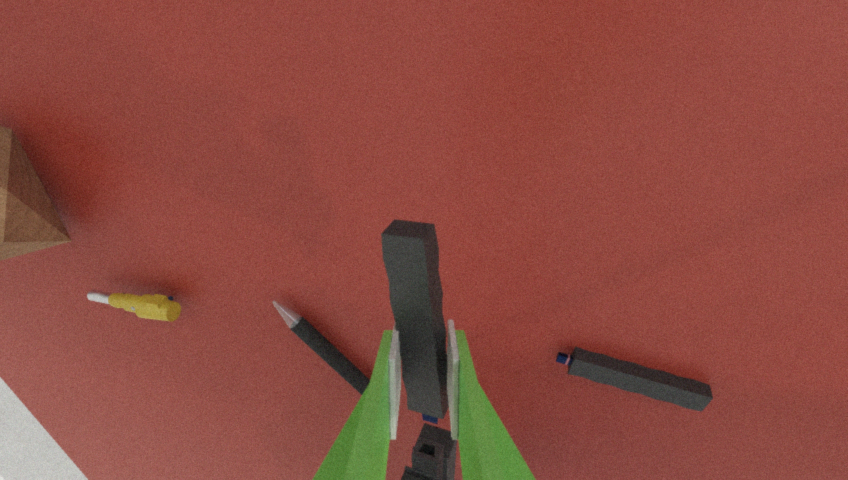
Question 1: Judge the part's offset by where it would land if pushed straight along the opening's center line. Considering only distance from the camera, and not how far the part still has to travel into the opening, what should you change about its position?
Move it farther from the camera
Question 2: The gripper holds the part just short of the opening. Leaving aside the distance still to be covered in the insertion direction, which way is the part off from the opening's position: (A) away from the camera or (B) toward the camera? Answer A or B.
B
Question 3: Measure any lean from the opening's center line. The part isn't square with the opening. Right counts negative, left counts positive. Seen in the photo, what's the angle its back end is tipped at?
5°
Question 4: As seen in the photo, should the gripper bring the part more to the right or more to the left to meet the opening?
It should bring it more to the left.
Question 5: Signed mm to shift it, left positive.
1 mm
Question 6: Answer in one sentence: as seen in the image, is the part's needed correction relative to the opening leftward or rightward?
Its needed correction is leftward.
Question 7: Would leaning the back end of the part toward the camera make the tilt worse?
No
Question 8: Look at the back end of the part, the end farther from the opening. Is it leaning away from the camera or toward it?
Away
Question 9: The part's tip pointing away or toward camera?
toward
